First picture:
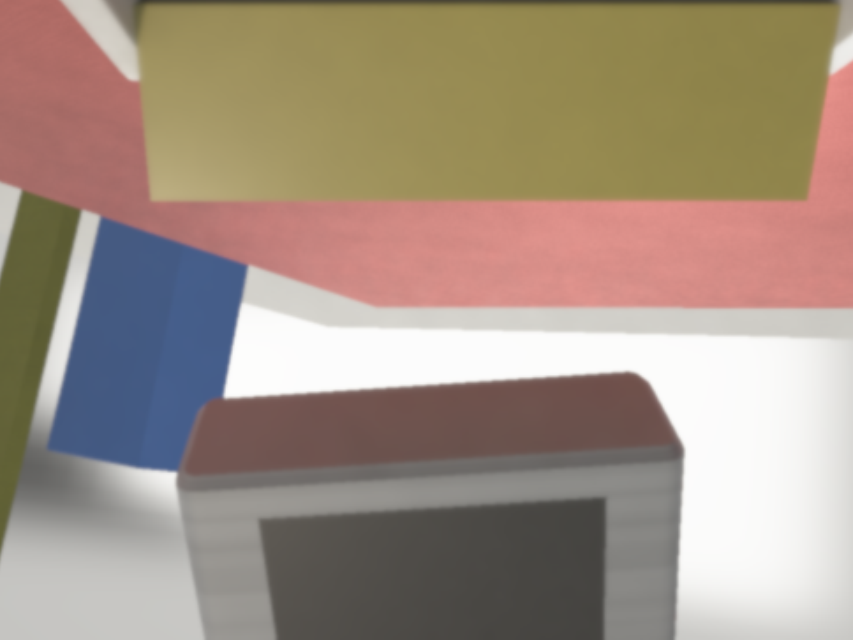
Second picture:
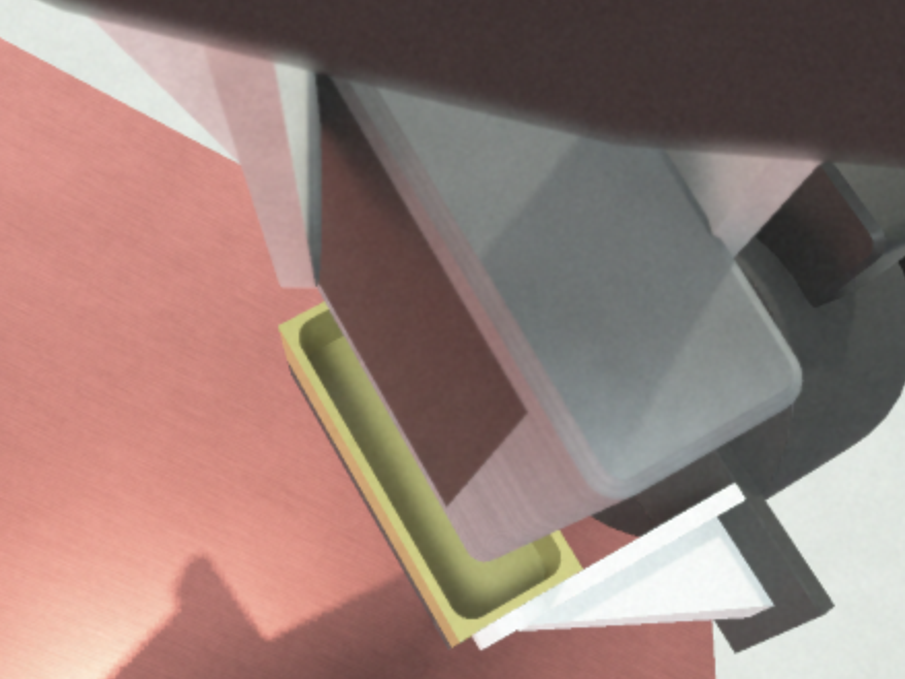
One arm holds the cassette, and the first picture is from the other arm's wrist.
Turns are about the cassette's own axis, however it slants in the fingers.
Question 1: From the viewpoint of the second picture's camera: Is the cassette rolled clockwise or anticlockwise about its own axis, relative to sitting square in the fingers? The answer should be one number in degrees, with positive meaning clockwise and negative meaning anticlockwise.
-29

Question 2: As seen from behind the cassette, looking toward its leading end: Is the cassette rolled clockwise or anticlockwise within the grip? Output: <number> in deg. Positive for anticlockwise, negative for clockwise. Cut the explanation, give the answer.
+29

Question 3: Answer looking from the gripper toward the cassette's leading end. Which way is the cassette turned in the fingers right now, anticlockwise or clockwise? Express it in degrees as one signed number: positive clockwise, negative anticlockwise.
-29

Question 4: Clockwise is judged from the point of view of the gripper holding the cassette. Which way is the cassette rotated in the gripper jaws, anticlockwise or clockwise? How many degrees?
anticlockwise, 29°
